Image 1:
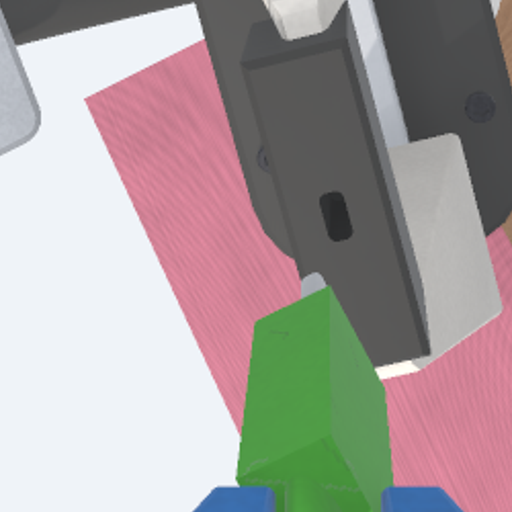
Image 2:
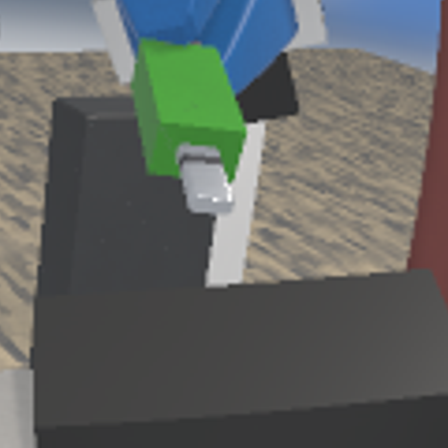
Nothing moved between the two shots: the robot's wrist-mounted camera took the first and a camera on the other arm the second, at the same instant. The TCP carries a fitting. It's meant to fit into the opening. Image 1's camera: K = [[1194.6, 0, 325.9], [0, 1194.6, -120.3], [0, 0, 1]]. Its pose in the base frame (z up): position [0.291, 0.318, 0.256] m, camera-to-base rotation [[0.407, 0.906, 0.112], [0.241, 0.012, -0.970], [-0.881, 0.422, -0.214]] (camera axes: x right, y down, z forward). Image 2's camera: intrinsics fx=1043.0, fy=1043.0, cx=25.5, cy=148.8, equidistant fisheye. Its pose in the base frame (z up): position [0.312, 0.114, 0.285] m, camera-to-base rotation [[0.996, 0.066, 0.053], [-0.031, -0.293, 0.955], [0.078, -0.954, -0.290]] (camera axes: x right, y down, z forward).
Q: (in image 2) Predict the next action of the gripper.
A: Turn the fitting 12° clockwise, as seen from its back end. Move the fitting 1.2 mm away from the camera. Then push it straight in.
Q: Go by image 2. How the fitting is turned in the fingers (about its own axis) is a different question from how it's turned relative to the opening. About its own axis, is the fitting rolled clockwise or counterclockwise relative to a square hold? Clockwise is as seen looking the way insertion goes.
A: Counterclockwise
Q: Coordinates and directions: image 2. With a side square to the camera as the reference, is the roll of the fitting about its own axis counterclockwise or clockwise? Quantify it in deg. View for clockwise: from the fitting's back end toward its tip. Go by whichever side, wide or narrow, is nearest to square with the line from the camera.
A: Counterclockwise, 26°
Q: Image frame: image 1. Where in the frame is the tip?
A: [320, 296]
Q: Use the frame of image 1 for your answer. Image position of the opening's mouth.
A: [336, 216]
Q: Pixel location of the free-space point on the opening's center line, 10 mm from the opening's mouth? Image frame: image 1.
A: [334, 261]
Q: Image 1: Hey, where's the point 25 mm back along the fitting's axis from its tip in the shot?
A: [319, 464]
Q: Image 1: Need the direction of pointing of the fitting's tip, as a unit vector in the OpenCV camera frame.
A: [0.00, -0.12, 0.99]
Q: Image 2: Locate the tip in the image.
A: [211, 206]
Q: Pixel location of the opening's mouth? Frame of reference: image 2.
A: [234, 322]
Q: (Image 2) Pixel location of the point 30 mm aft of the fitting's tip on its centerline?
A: [174, 70]
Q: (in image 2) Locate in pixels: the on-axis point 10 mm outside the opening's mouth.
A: [220, 253]
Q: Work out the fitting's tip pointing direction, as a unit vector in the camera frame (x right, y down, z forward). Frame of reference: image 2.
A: [0.01, 0.53, -0.85]
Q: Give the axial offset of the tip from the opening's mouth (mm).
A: 16.3 mm
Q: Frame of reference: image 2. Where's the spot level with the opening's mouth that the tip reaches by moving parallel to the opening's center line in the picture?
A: [235, 313]
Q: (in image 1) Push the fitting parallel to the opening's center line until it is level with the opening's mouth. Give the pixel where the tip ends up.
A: [325, 218]
